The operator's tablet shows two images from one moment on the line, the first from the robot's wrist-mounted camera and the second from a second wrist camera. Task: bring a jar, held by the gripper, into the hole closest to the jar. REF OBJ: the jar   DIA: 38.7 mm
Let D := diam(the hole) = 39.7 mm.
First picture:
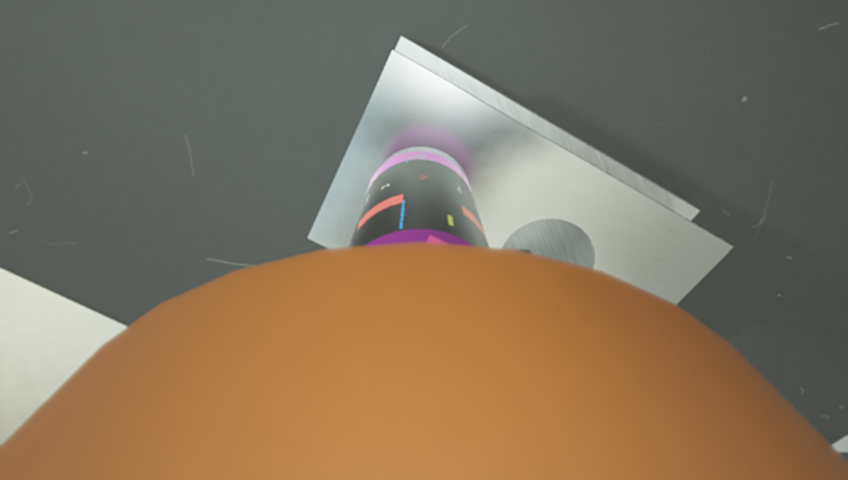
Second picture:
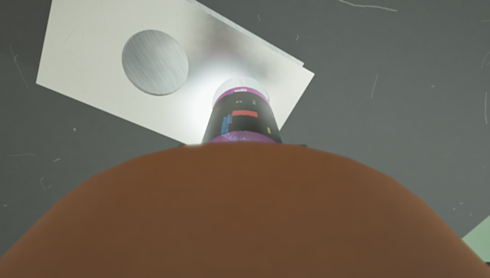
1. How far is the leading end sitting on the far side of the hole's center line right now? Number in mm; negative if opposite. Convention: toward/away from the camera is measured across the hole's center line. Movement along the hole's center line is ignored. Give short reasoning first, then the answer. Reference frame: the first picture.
The first picture: leading end at [419, 201], hole at [421, 196]
The second picture: leading end at [242, 115], hole at [241, 105]
Let g be the gap along the axis, d the offset away from the first picture's camera, and s the offset to the right in the first picture
s ≈ -0.3 mm
In the first picture it looks 2.0 mm out along the axis: 0.35 g + 0.94 d = 2.0
In the second picture it looks 6.3 mm out along the axis: 0.32 g - 0.85 d - 0.41 s = 6.3
Solving: g = 12.5 mm, d = -2.5 mm
Final answer: -2.5
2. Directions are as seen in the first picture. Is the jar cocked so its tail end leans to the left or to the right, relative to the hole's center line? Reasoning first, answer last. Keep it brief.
Leading end at [419, 201]
30 mm back along its center line: [419, 235]
If it were straight, that would be at [411, 235]
The difference has a component of 7.9 px to the right
At about 3.24 px/mm, that's 7.9 / 3.24 = 2.4 mm
Its tail end leans asin(2.4 / 30) = 5° that way, so its leading end points to the left
Final answer: Right
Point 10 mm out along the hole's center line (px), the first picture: [419, 205]
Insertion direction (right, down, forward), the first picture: [0.07, -0.44, 0.90]
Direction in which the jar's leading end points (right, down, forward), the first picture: [-0.01, -0.44, 0.90]
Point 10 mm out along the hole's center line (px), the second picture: [242, 110]
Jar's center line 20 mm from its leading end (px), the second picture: [242, 128]
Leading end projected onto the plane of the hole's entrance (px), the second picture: [240, 109]
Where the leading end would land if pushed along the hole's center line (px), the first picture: [421, 190]
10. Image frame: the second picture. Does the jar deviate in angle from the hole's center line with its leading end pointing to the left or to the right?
Right
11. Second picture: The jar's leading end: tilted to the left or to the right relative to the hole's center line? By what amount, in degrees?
5° right
